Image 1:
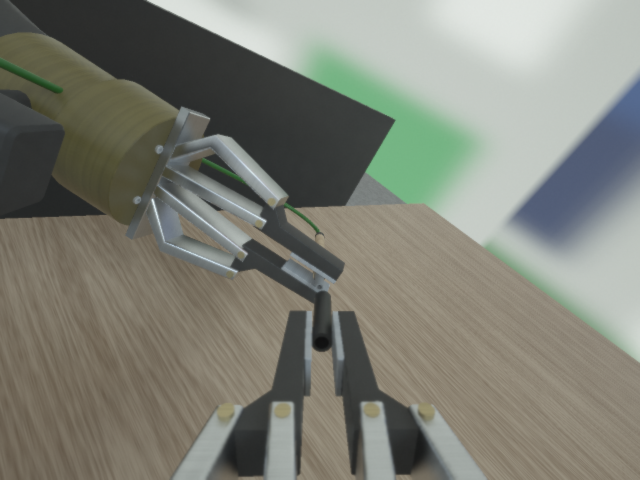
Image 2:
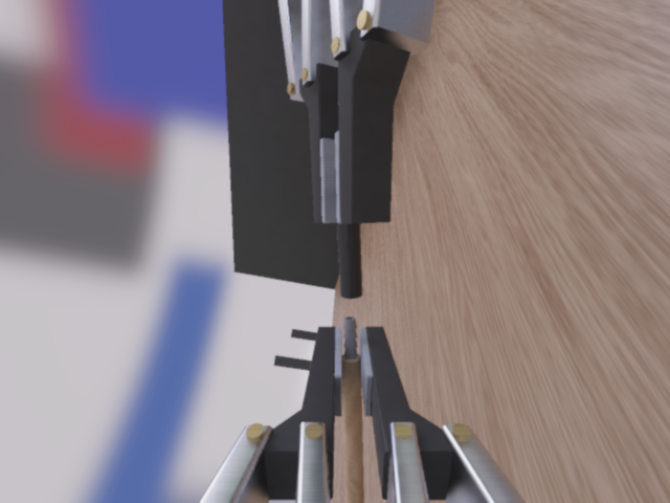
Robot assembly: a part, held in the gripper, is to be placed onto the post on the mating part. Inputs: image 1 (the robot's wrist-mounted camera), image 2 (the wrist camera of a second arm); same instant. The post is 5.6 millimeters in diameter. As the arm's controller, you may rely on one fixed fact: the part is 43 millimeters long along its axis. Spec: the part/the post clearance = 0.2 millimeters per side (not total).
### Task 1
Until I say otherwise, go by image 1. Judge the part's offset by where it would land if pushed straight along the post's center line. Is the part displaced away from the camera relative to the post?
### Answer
Yes
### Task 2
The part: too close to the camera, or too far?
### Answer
Too far
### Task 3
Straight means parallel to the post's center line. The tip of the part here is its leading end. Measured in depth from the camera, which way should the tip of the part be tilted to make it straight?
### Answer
Toward the camera
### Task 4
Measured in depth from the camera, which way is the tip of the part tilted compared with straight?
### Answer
Away from the camera
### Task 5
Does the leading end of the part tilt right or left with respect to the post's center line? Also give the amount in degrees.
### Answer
1 degree right
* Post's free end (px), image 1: [319, 287]
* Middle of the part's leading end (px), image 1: [322, 297]
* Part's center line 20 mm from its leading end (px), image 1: [322, 315]
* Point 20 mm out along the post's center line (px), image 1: [319, 304]
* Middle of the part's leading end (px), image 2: [351, 295]
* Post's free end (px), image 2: [349, 318]
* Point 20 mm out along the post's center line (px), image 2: [348, 269]
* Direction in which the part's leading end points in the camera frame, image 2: [0.05, 0.98, 0.18]
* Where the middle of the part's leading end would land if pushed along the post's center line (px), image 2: [352, 315]
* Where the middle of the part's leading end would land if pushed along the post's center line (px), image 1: [322, 291]
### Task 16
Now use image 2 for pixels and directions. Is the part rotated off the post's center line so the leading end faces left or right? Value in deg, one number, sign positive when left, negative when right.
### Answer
-1
